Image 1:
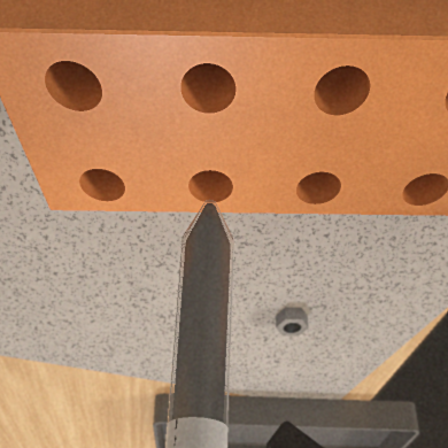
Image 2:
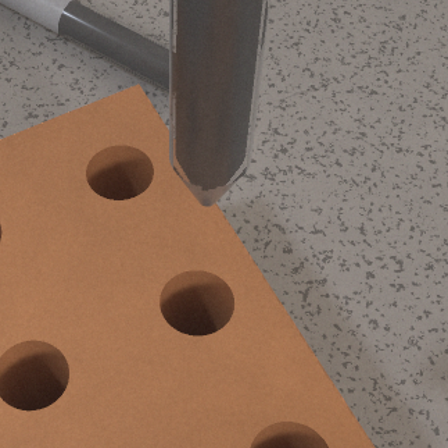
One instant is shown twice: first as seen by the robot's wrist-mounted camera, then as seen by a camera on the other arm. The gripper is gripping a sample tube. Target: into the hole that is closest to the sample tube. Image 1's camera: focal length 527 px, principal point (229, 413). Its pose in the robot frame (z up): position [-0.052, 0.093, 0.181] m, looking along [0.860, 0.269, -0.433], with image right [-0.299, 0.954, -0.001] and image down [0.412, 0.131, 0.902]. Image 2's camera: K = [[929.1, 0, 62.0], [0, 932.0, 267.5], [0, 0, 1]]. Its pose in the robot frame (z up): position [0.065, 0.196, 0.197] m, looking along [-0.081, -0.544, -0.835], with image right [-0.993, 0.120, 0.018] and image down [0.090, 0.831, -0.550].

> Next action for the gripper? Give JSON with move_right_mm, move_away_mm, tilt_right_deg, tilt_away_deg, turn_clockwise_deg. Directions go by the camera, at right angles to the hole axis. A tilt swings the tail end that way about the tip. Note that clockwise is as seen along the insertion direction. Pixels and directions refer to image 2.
{"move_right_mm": -0.5, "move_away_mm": 0.9, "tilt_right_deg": 0, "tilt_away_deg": -2, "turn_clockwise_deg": 0}
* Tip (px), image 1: (210, 204)
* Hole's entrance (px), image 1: (208, 89)
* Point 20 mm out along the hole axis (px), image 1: (206, 153)
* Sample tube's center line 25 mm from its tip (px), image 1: (204, 301)
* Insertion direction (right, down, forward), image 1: [0.00, -0.95, 0.32]
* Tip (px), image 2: (207, 198)
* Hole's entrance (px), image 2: (196, 302)
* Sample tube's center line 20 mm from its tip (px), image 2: (213, 107)
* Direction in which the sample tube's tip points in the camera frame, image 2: [0.09, 0.54, 0.84]
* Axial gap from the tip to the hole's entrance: 34.2 mm
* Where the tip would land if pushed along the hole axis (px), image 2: (199, 307)
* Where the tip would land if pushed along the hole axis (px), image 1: (212, 89)
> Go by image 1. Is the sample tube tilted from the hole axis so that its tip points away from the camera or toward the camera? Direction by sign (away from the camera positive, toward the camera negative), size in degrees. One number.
0
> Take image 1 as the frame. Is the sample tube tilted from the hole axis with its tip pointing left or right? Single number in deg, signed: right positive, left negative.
2
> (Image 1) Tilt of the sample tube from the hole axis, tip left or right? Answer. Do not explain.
Right
